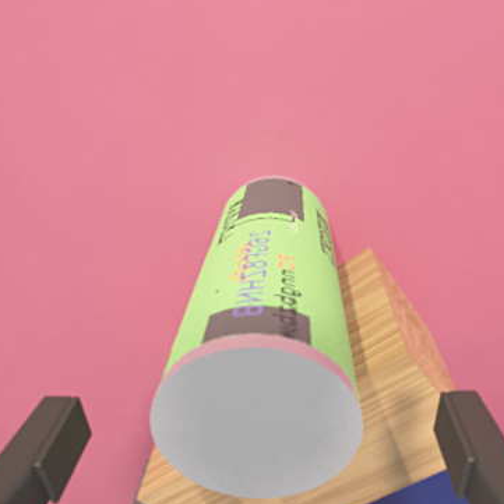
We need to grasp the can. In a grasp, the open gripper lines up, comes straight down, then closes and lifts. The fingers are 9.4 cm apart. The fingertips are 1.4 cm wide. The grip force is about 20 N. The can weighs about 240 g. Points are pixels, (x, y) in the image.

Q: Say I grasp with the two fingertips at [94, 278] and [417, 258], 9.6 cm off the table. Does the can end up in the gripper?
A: No
